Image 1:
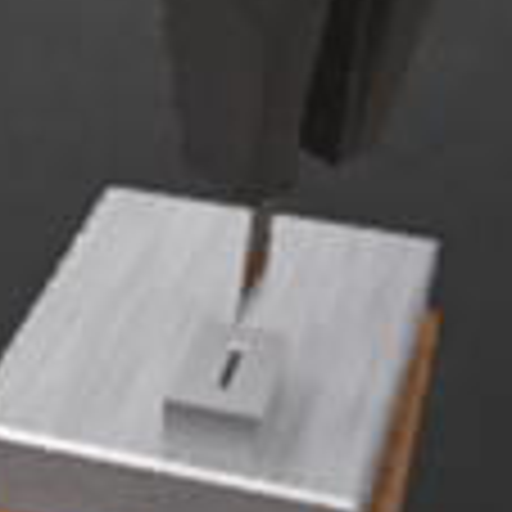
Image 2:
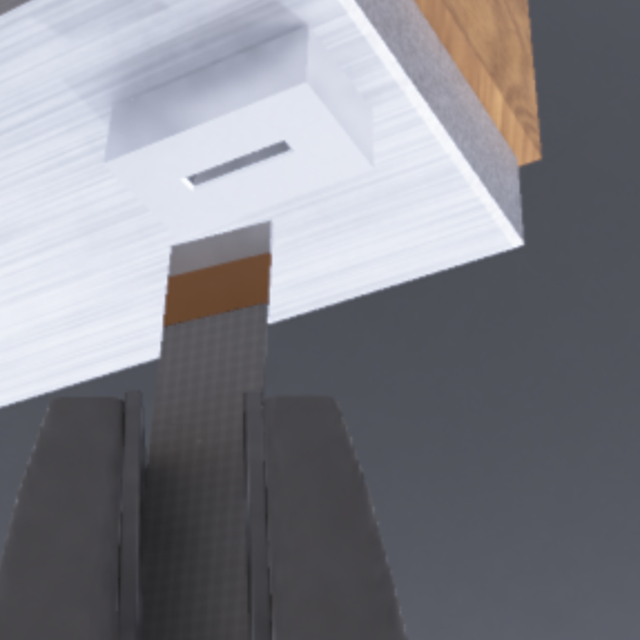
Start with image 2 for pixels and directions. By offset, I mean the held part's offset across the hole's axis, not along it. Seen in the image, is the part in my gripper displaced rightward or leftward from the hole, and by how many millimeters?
Leftward, 1 mm

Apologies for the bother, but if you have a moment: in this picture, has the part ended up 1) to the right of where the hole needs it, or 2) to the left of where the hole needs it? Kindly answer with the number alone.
2

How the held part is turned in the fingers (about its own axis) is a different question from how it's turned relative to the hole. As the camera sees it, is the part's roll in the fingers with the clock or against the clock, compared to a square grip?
against the clock

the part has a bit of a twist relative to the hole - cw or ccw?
cw

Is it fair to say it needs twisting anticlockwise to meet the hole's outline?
Yes

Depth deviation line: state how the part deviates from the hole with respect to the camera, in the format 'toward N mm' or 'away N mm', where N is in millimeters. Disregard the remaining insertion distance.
toward 2 mm
